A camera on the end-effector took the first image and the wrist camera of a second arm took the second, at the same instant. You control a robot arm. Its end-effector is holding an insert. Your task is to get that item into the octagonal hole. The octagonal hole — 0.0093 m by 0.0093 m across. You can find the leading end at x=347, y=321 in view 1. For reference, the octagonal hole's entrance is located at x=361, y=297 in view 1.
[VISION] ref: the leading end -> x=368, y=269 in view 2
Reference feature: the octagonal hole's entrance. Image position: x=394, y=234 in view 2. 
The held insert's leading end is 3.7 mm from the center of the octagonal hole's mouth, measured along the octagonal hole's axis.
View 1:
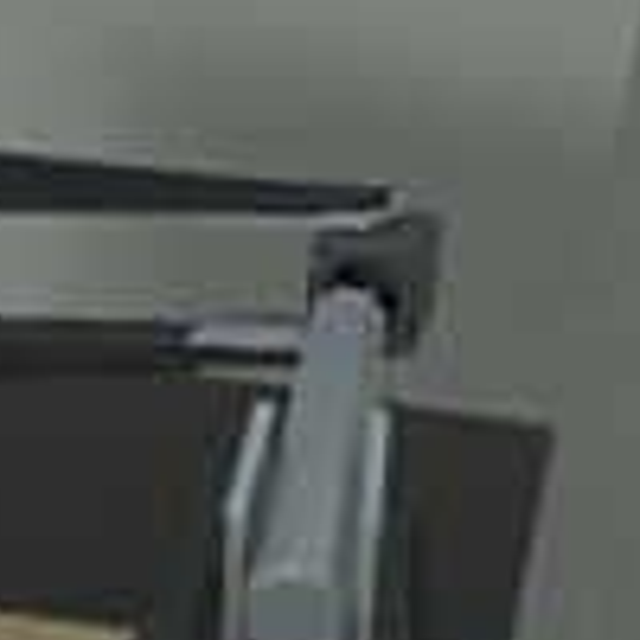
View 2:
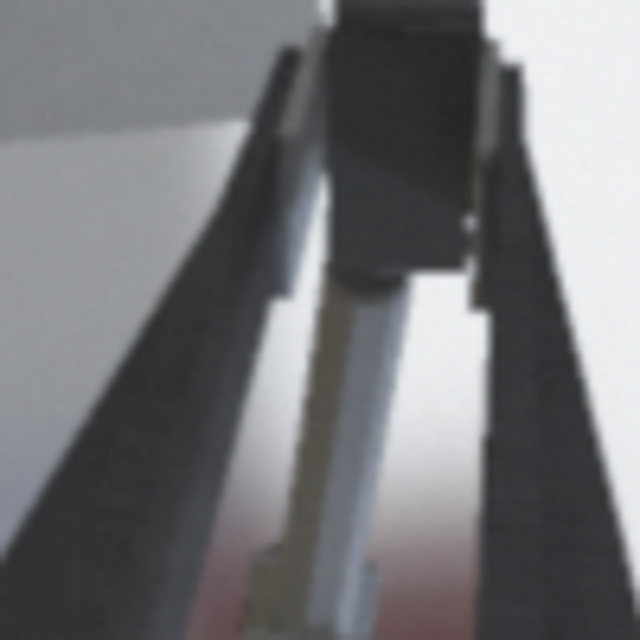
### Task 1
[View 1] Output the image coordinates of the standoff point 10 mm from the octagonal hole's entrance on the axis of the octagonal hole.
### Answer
x=349, y=314
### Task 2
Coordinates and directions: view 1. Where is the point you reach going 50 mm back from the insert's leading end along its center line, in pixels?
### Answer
x=320, y=477
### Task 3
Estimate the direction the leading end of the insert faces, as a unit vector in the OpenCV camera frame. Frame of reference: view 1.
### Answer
[0.10, -0.33, 0.94]
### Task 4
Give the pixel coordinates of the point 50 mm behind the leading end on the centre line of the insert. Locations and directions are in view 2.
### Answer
x=315, y=592
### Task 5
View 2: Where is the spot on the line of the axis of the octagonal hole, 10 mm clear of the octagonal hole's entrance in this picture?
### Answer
x=389, y=315
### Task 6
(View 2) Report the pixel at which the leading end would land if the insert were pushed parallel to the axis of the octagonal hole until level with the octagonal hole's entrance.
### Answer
x=370, y=239
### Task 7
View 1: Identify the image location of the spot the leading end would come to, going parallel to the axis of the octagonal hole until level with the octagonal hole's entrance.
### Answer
x=351, y=315
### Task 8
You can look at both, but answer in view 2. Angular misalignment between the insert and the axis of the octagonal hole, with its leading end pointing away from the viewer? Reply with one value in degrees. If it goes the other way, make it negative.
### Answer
-6
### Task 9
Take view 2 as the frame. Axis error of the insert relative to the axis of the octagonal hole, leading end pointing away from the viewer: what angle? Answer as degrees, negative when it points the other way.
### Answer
-6
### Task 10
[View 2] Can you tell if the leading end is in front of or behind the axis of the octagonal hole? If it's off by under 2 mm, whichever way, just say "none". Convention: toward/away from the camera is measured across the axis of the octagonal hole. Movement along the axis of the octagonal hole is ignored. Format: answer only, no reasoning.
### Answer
none
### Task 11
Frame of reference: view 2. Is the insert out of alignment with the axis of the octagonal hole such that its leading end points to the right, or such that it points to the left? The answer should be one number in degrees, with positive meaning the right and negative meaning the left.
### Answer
5
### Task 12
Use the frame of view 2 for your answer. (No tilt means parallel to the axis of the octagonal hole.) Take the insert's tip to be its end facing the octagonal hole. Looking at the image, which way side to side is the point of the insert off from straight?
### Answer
Right
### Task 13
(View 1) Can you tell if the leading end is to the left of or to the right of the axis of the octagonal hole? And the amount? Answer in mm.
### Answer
left, 1.1 mm
